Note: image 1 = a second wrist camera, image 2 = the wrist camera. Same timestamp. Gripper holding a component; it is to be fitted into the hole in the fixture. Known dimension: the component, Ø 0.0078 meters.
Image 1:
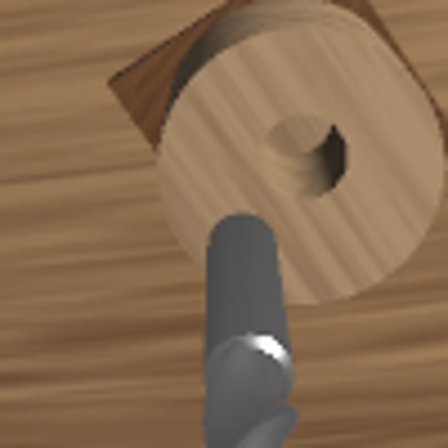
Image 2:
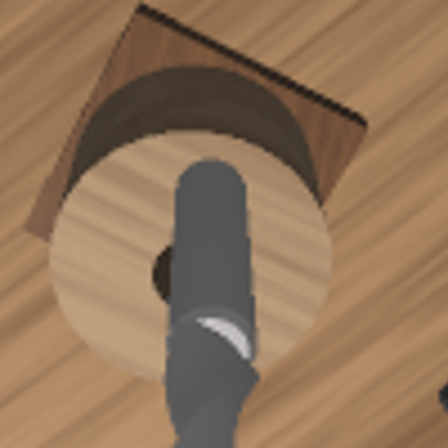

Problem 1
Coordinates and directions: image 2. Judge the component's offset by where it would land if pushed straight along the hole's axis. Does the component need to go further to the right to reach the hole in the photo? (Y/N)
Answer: N
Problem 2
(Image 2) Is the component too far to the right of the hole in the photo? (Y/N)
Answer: Y
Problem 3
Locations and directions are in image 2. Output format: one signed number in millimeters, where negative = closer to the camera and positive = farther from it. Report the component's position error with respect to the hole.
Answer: -11.8
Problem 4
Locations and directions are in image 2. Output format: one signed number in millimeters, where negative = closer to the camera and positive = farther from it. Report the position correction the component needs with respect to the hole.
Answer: 11.8
